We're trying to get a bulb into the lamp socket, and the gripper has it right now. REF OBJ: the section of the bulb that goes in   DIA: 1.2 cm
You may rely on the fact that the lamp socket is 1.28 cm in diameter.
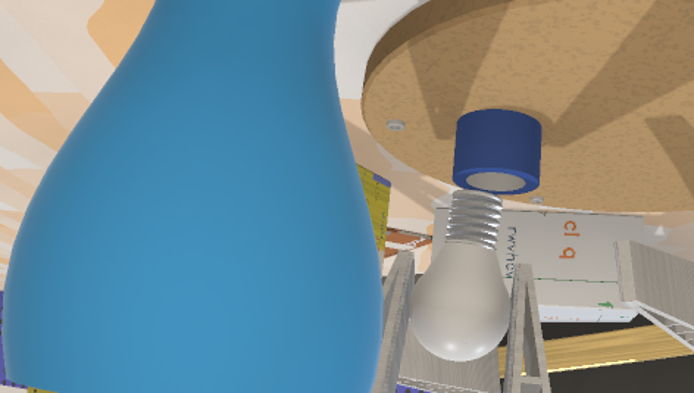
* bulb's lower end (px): (478, 196)
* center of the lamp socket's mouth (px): (495, 182)
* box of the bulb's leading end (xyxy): [453, 189, 503, 202]
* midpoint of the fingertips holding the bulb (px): (463, 276)
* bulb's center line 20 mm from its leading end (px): (464, 283)
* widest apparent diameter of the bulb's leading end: 51 px
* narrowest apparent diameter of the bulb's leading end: 11 px
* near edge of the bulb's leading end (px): (478, 190)
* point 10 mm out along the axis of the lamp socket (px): (493, 227)
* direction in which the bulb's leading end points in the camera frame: [0.16, -0.98, 0.09]
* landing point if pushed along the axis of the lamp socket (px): (478, 191)

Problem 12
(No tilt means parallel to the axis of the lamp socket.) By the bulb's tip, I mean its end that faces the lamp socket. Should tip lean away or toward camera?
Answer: away

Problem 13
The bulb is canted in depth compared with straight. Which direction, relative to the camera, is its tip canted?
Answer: Toward the camera

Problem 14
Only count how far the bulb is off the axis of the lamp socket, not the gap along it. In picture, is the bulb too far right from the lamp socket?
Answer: No

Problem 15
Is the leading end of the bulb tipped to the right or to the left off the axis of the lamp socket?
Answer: right

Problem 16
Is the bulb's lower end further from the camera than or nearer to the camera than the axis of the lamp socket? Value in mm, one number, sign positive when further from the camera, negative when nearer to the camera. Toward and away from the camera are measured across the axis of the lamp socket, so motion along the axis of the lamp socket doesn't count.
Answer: 7.4

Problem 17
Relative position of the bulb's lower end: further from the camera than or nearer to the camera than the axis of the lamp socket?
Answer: further
